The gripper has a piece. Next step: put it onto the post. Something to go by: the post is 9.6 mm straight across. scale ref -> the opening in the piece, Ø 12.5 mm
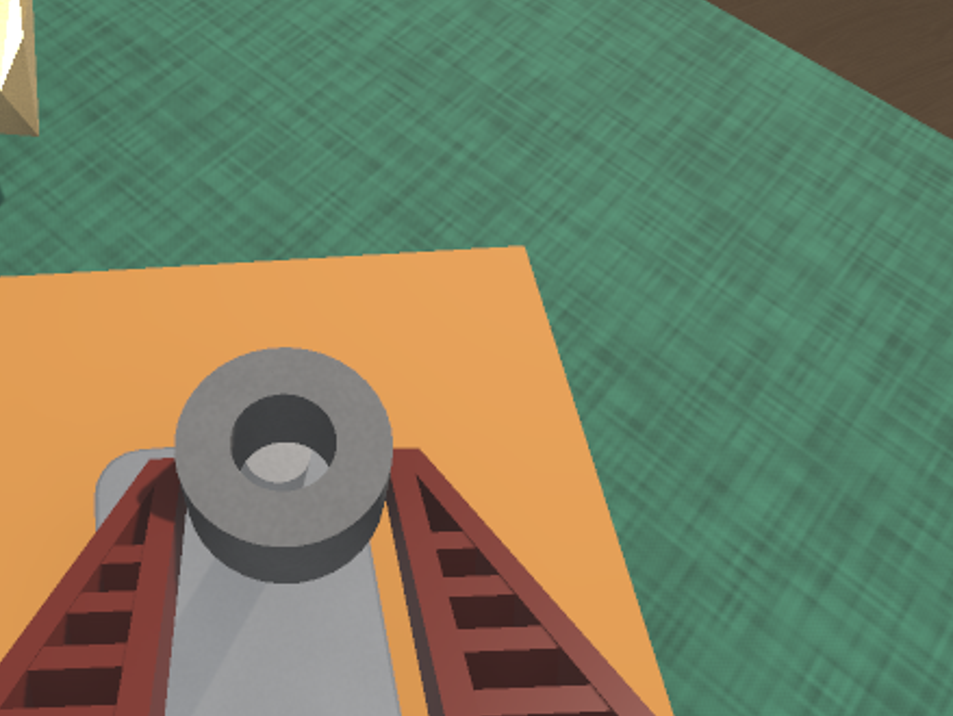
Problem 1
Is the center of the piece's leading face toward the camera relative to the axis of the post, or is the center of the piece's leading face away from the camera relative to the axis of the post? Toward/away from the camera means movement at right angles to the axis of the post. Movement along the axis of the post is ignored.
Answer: Toward

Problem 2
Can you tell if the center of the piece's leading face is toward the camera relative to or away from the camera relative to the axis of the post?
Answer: Toward

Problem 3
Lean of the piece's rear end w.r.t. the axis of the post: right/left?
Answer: Left

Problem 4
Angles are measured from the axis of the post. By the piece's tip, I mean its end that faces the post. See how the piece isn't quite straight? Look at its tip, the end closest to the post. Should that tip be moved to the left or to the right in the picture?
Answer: Left
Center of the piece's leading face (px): (285, 486)
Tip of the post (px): (277, 450)
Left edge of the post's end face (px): (243, 444)
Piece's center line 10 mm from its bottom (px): (283, 453)
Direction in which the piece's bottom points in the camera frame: [0.03, 0.53, 0.85]
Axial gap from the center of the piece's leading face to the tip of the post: 9 mm
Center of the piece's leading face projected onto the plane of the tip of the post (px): (279, 511)
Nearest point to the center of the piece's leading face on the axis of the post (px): (282, 423)
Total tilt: 6°
